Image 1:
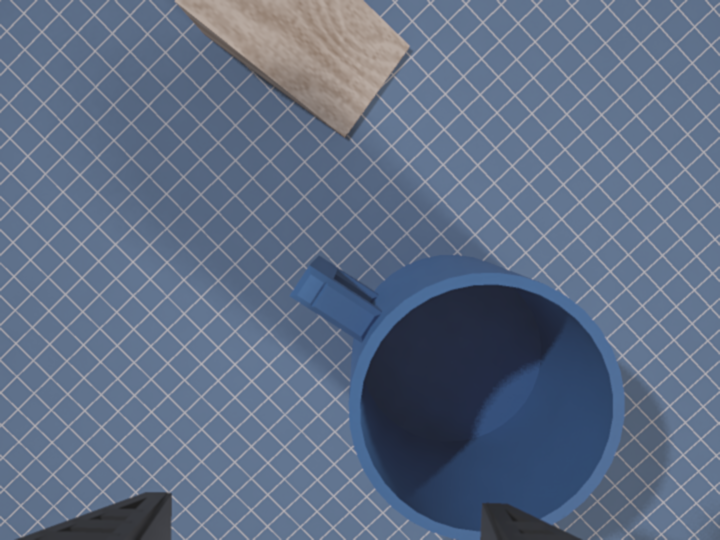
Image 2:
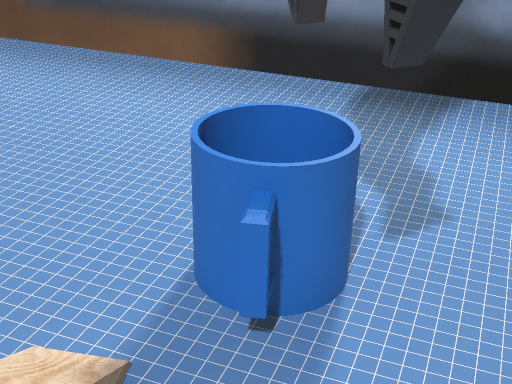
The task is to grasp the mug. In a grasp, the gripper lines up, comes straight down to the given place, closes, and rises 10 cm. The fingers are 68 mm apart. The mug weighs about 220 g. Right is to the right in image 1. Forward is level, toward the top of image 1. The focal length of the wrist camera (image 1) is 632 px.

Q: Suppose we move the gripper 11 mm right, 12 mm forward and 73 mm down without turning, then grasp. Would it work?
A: Yes.
